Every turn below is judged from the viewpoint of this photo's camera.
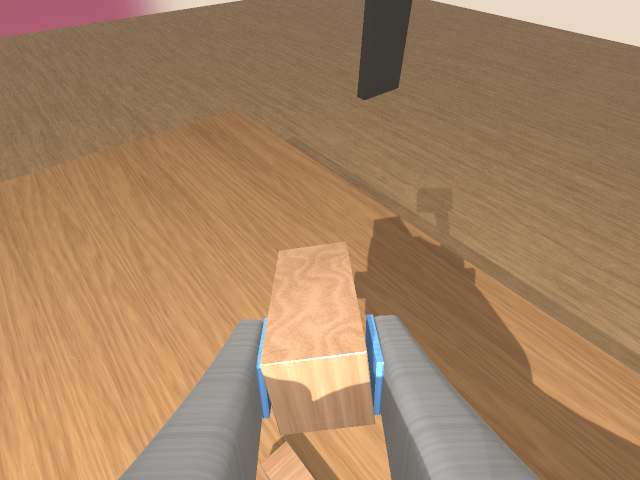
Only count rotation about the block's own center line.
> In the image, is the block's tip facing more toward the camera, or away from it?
Away

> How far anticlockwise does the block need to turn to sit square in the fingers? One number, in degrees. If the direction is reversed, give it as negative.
-7.0
